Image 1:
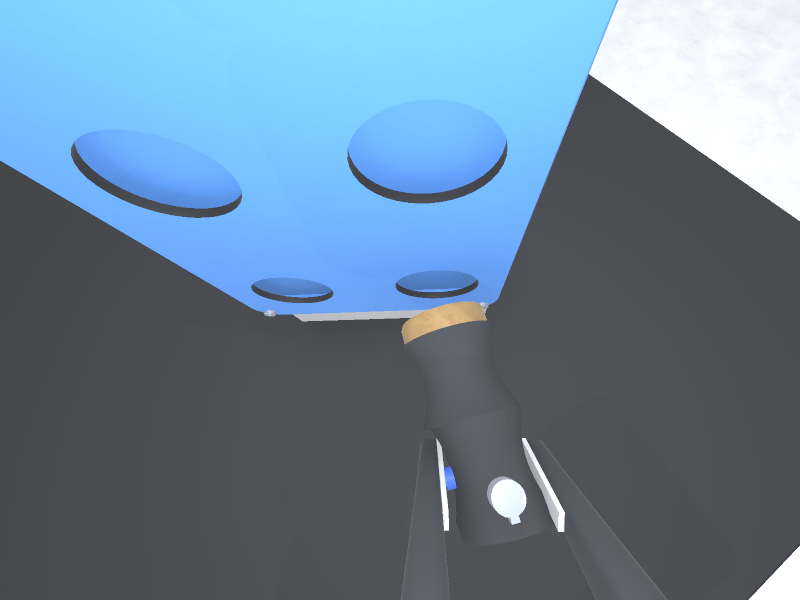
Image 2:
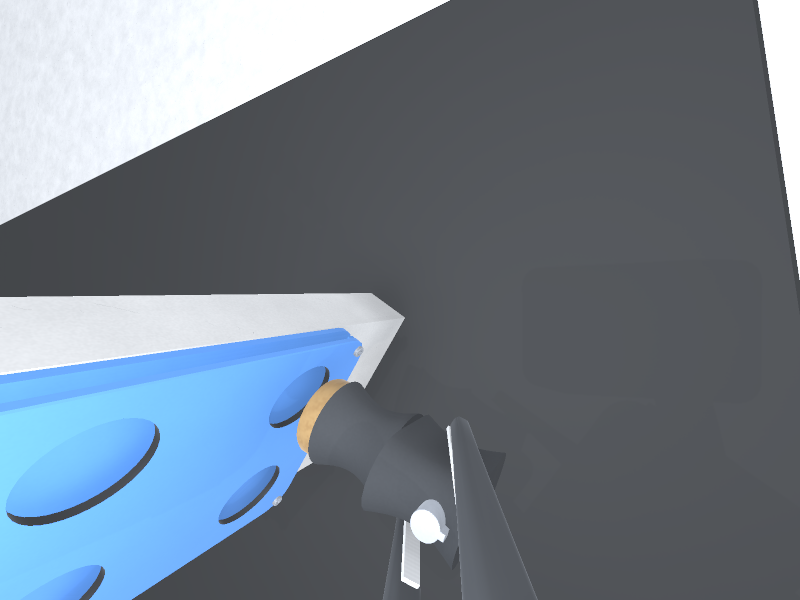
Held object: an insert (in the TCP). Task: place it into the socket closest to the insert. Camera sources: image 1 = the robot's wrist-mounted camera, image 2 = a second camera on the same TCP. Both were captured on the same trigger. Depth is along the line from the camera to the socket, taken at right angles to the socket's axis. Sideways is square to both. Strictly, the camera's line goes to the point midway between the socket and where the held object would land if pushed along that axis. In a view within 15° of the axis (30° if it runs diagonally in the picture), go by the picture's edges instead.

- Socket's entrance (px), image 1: [436, 285]
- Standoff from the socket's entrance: 11 mm
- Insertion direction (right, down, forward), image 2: [-0.75, -0.54, 0.38]
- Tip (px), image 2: [323, 413]
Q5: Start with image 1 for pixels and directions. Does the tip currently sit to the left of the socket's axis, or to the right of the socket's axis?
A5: Right
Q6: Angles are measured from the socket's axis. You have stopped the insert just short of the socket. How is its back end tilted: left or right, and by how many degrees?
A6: Right, 14°
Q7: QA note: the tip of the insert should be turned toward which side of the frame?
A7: Right
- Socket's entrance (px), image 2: [301, 397]
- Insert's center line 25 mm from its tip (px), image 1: [463, 392]
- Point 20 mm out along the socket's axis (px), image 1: [438, 344]
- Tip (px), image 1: [441, 317]
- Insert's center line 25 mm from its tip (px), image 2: [381, 446]
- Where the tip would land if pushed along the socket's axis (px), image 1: [439, 286]
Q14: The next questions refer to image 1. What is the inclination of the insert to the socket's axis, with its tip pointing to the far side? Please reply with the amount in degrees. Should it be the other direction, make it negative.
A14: 0
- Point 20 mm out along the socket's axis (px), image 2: [338, 433]
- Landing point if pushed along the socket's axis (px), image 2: [303, 394]
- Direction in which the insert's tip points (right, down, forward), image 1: [-0.25, -0.91, 0.32]
